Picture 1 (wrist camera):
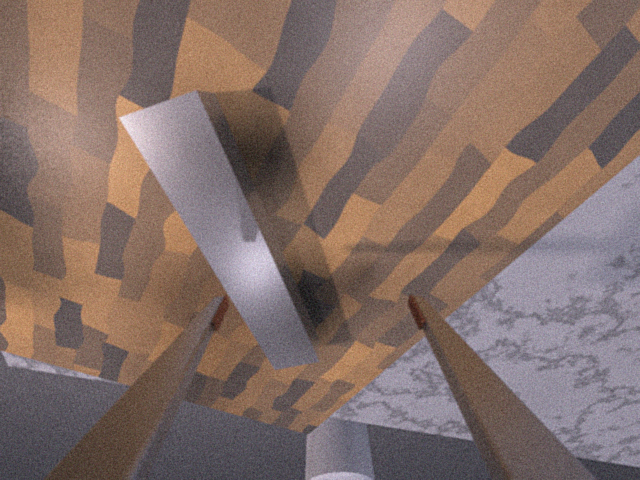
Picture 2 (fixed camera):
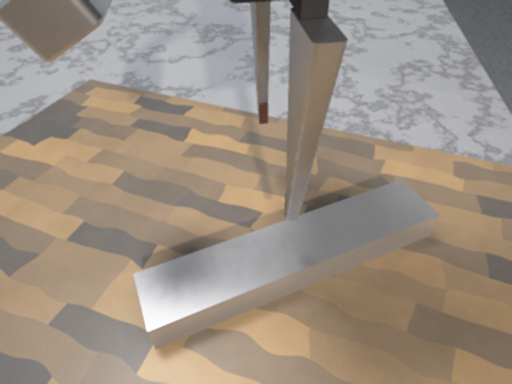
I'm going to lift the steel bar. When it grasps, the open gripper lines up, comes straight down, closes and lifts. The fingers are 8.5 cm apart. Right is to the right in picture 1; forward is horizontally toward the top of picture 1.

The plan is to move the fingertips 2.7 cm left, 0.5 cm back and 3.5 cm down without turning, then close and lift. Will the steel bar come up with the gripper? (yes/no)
yes
